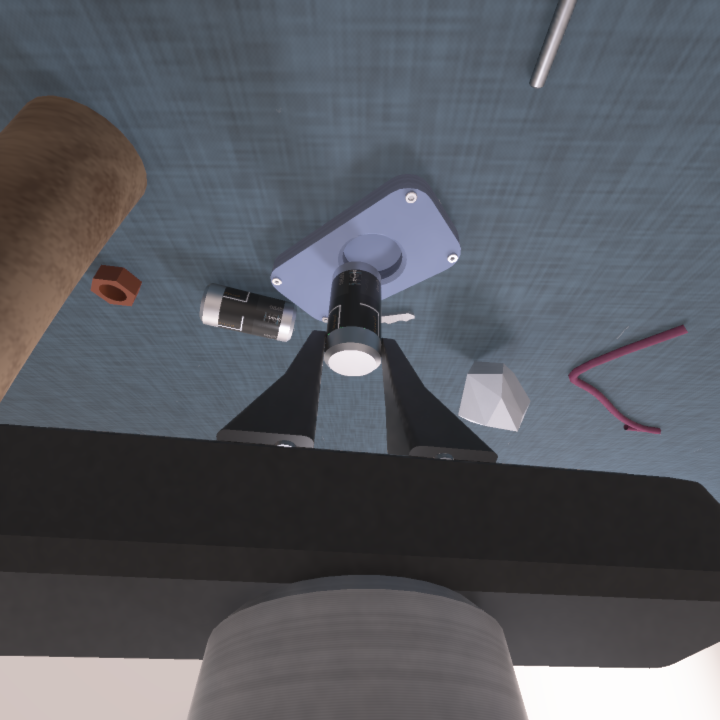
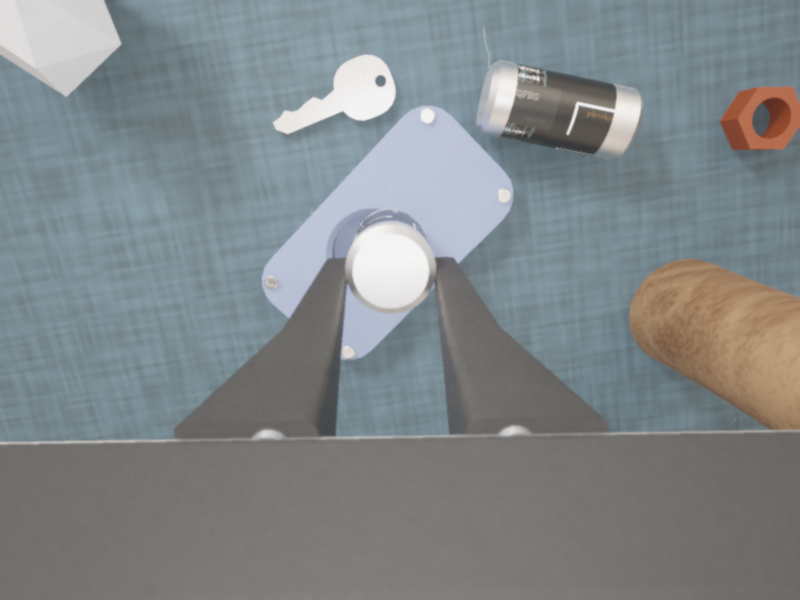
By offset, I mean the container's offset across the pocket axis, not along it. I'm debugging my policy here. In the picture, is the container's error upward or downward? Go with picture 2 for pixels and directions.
Upward
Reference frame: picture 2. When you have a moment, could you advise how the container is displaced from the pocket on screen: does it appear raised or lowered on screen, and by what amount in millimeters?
Raised, 5.2 mm
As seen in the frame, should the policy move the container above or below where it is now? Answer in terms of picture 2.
Below
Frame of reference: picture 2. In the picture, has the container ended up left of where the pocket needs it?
No
